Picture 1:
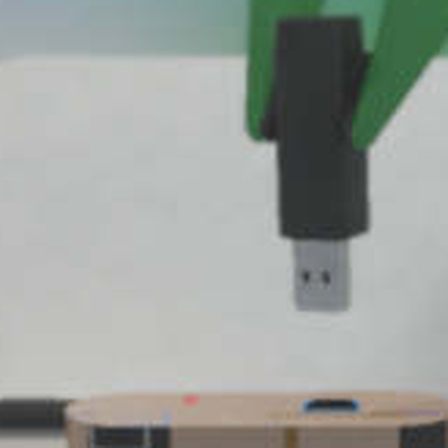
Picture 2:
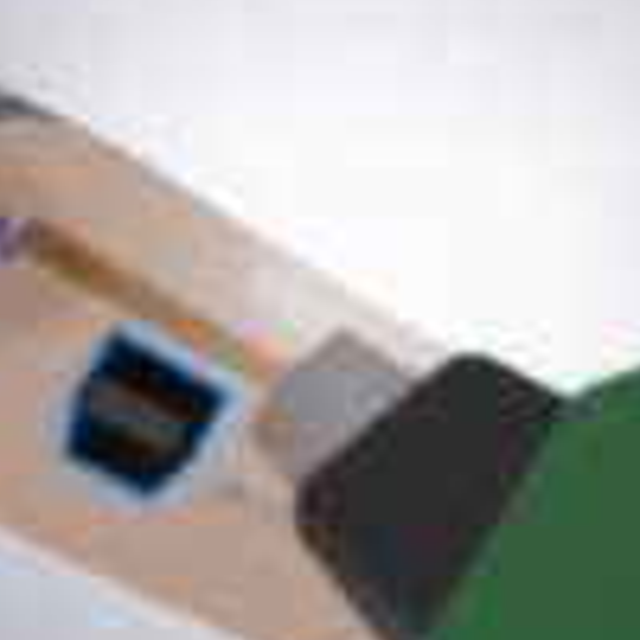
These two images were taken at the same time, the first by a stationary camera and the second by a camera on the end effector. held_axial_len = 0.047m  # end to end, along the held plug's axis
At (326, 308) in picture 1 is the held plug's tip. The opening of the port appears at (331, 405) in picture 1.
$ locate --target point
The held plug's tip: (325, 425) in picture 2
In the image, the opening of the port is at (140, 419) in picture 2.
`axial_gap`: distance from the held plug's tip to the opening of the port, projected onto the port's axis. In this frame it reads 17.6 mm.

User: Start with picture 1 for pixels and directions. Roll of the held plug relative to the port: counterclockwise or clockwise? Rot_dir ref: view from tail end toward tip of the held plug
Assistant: clockwise
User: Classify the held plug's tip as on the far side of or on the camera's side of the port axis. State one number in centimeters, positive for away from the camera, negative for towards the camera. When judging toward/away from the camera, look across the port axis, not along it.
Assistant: -0.56
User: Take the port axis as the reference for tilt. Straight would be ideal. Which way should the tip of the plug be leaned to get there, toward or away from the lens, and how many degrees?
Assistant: Away from the lens, 2°
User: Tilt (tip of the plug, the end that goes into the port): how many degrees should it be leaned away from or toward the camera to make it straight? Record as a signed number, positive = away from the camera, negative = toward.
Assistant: 2°
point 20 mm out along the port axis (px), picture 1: (328, 286)
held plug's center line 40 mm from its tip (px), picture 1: (319, 63)
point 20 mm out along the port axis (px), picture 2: (288, 532)
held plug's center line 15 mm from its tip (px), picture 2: (472, 527)
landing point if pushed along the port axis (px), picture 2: (190, 339)
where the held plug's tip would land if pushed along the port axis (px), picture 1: (329, 413)
